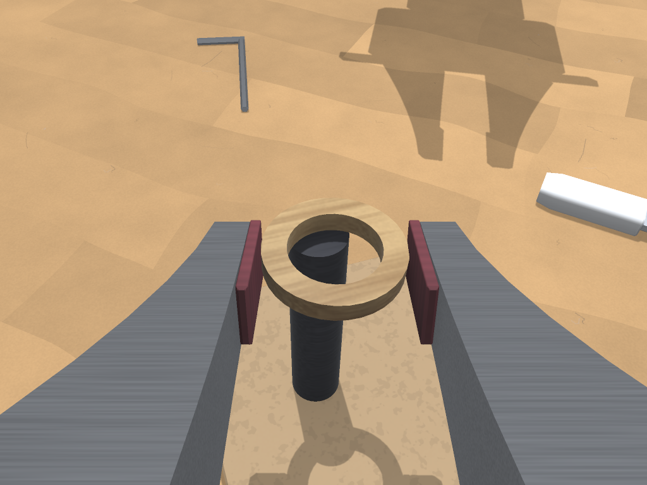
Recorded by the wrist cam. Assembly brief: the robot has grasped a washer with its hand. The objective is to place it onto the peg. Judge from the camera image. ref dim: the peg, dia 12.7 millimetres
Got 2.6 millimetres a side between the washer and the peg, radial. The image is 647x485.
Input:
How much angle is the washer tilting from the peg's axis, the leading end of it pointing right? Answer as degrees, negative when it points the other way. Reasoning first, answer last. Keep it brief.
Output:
Leading end at x=334, y=263
10 mm back along its center line: x=337, y=225
If it were straight, that would be at x=335, y=225
The difference has a component of 1.2 px right
At about 5.64 px/mm, that's 1.2 / 5.64 = 0.2 mm
Its upper end leans asin(0.2 / 10) = 1° that way, so its leading end points left
Final answer: -1

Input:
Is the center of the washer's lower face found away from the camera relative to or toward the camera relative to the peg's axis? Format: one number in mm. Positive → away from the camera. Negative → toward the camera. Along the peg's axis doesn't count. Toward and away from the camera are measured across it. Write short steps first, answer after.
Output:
Leading end at x=334, y=263, peg at x=318, y=234
Gap along the axis ≈ 1.5 mm
Pushed straight on, it lands at x=333, y=268
Its miss has a component of 33.9 px toward the camera
Scale that way ≈ 3.7 px/mm
Offset = 33.9 / 3.7 = 9.2 mm
Final answer: -9.2

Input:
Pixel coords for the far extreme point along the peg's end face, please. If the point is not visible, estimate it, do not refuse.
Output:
x=319, y=212

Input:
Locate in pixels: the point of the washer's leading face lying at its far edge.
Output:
x=334, y=214

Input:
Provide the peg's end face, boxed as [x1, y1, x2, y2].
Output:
[287, 212, 349, 257]

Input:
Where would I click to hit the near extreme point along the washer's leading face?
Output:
x=332, y=321

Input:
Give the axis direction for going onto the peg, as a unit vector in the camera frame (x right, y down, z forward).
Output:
[-0.02, 0.69, 0.72]

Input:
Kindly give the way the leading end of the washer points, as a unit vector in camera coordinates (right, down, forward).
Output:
[-0.04, 0.69, 0.72]
